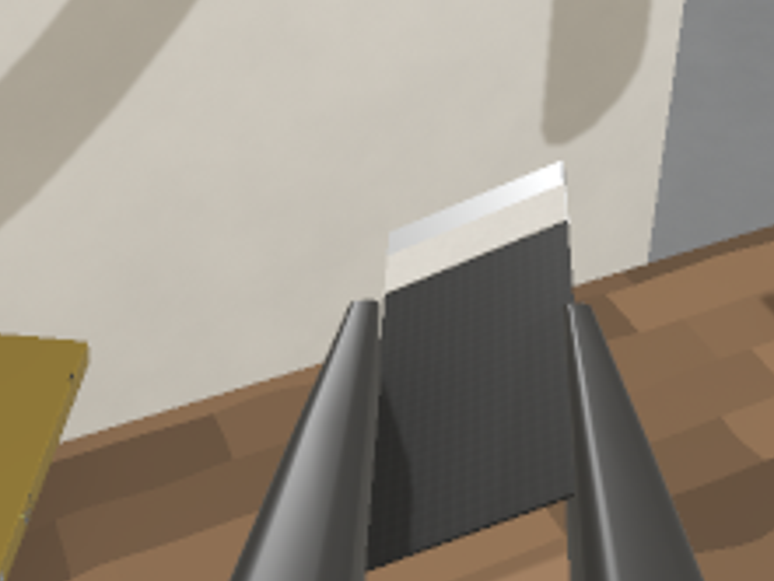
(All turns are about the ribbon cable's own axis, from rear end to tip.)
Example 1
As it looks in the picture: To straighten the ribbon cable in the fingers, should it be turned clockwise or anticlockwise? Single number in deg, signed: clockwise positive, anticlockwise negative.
28
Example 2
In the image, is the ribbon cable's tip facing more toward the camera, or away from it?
away
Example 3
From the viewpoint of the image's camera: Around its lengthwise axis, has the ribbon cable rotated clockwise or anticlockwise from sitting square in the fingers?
anticlockwise
